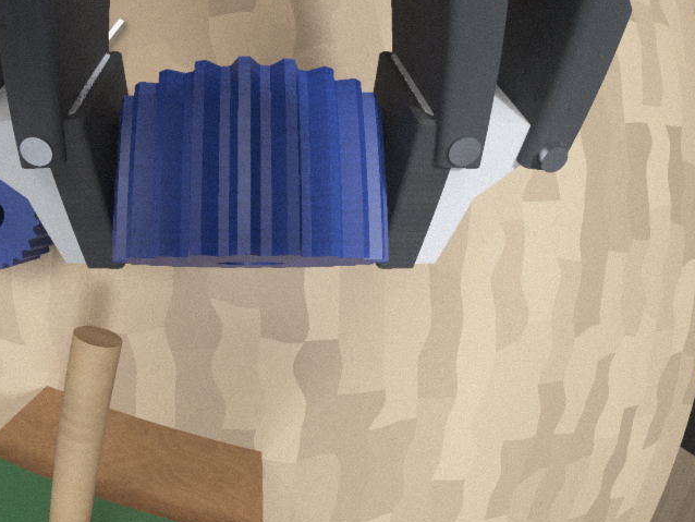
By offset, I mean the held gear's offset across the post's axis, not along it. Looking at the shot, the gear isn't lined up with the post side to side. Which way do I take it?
Left
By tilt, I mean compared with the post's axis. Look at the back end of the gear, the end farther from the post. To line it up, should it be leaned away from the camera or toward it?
Toward it
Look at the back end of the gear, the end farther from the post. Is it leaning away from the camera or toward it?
Away
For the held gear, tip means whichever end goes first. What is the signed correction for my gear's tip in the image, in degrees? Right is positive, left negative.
-14°
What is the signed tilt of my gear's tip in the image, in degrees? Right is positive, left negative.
14°
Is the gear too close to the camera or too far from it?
Too close
